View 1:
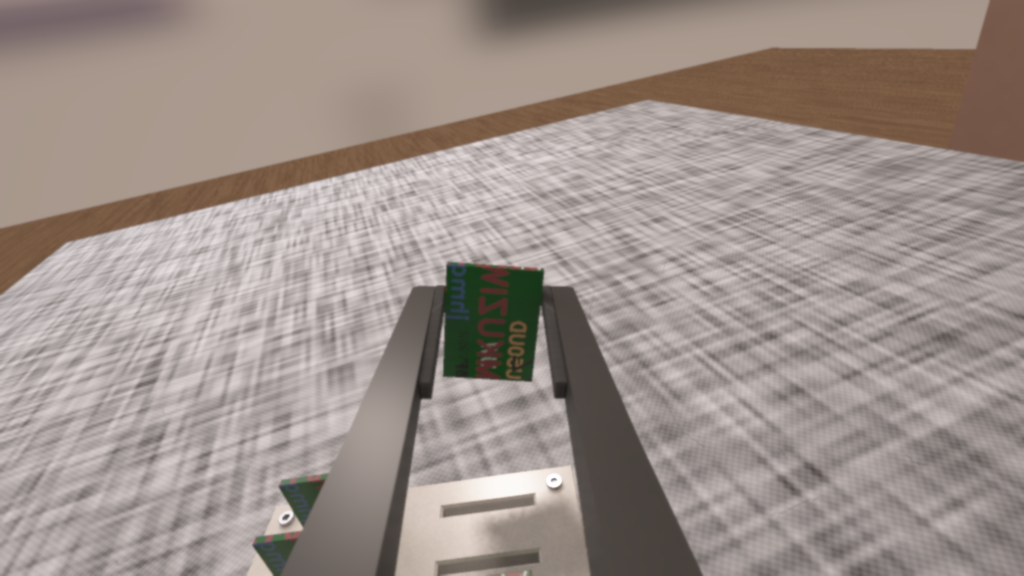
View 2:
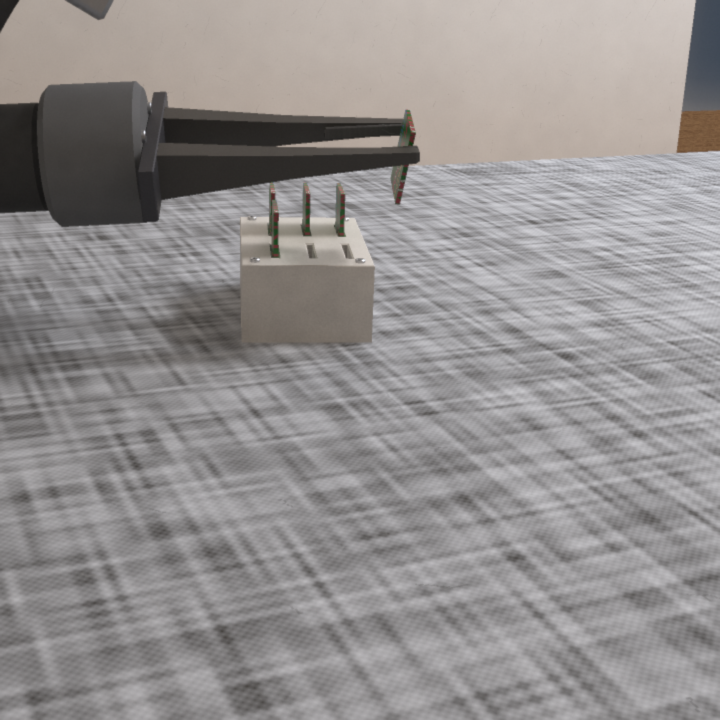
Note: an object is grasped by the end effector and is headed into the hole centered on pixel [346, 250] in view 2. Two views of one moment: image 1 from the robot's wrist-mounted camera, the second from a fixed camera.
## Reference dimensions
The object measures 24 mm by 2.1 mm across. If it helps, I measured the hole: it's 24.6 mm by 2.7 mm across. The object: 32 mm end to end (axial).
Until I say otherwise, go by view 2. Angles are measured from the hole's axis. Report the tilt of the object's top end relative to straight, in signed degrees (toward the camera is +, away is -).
+13°

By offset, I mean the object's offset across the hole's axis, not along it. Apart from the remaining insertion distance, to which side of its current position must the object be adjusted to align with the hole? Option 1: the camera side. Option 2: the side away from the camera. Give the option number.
2

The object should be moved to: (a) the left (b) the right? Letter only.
a

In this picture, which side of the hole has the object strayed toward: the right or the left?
It has strayed toward the right.

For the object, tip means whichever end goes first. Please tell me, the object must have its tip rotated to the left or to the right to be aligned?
To the right.

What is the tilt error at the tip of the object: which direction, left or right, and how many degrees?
Left, 9°
